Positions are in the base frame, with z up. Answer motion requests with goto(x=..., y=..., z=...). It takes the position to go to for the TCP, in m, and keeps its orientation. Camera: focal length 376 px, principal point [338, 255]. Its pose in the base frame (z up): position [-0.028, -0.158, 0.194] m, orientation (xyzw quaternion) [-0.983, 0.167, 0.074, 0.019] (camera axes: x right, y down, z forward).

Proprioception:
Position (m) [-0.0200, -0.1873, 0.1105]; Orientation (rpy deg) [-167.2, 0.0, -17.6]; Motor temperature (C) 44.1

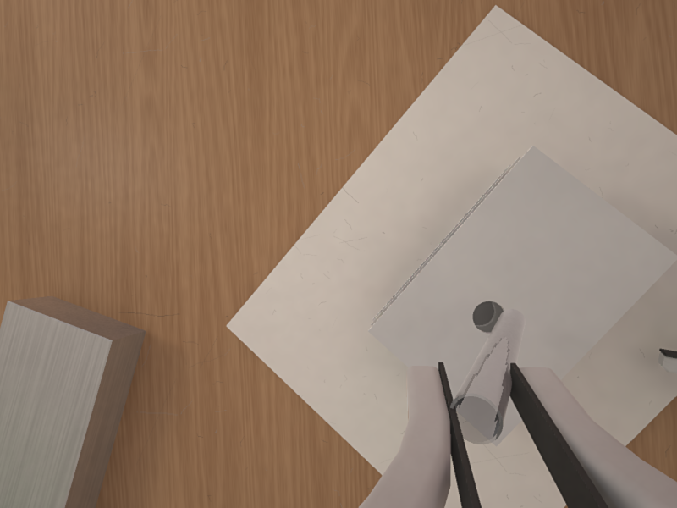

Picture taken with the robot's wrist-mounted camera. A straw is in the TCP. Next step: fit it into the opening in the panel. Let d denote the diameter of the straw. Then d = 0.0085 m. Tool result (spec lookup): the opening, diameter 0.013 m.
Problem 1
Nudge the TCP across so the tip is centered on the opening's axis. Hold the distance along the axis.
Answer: goto(x=-0.0246, y=-0.1867, z=0.1105)
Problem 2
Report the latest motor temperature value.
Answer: 44.1 C
